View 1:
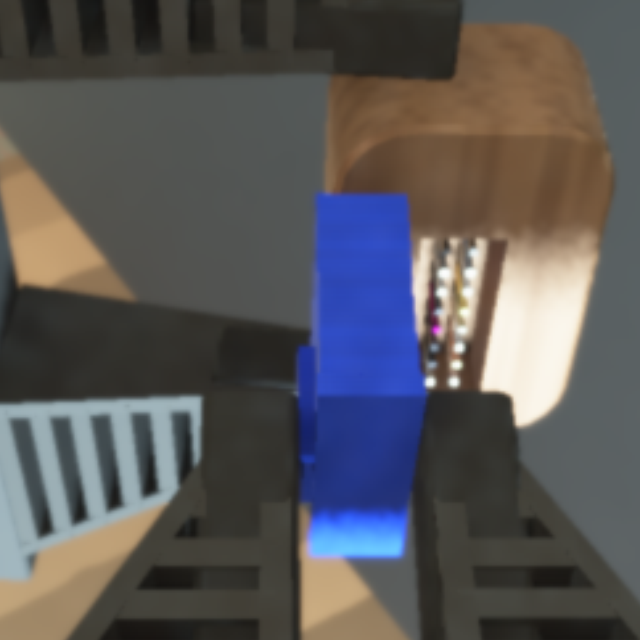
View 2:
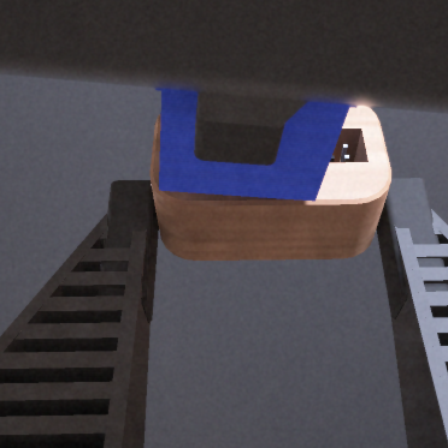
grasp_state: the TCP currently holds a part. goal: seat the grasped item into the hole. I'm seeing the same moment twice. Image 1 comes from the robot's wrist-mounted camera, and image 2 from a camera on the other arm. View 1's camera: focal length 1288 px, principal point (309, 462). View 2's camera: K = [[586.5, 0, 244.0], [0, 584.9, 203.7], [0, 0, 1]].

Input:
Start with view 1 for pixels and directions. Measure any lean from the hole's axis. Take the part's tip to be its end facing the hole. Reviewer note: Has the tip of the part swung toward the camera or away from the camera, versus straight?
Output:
The tip has swung 7° toward the camera.
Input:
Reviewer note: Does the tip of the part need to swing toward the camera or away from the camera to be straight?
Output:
The tip needs to swing 7° away from the camera.
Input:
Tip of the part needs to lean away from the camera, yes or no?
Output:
Yes
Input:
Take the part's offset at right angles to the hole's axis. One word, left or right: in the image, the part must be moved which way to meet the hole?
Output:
right
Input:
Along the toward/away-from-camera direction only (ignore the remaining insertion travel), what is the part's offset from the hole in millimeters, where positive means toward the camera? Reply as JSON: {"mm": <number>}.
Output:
{"mm": 11.0}
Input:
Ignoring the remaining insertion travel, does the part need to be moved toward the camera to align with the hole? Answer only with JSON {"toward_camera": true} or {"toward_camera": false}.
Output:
{"toward_camera": false}
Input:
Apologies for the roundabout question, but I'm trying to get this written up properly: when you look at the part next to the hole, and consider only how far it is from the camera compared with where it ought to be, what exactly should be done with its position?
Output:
Move it farther from the camera
